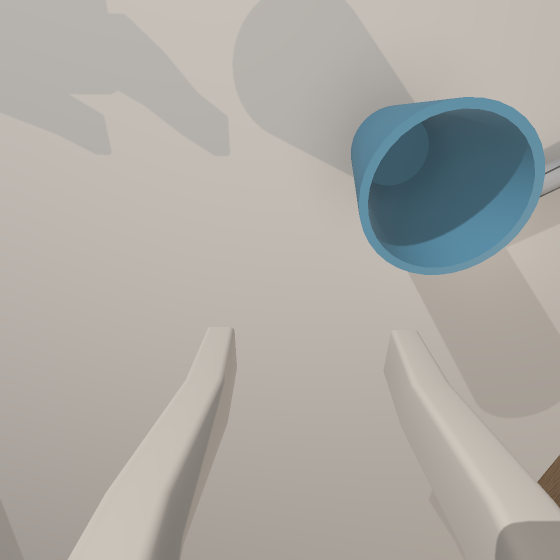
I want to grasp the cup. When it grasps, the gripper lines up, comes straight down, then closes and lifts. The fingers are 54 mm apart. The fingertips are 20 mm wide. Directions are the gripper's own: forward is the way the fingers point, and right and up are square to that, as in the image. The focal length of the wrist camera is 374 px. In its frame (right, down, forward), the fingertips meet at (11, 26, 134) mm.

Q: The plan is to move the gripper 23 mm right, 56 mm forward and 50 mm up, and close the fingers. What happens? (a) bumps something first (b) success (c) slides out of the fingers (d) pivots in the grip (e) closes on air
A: b

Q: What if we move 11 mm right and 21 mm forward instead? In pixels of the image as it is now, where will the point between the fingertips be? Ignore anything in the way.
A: (334, 318)

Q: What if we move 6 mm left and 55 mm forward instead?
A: (292, 275)

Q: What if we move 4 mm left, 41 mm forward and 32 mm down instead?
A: (295, 345)

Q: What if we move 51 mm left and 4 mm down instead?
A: (170, 356)
